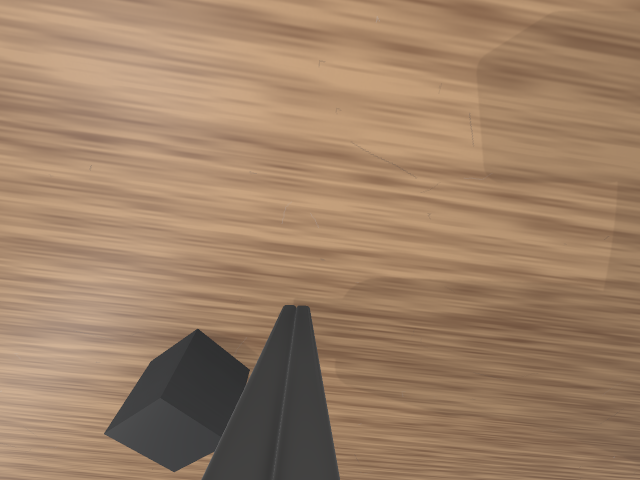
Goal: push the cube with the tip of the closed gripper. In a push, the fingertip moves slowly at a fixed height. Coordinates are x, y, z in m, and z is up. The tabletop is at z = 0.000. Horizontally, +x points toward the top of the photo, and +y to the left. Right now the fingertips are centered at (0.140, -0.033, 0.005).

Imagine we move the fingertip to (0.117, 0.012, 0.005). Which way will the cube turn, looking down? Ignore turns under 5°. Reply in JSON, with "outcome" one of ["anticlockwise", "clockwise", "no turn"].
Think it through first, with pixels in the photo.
The push goes from (296, 310) to (199, 348).
In the photo, it goes mostly left.
The center of mass is at (186, 397). Projected to the push's height, it's at (196, 374).
The push's line passes above the center of mass.
Pushing left, above the center of mass, turns it counterclockwise.
Answer: {"outcome": "anticlockwise"}
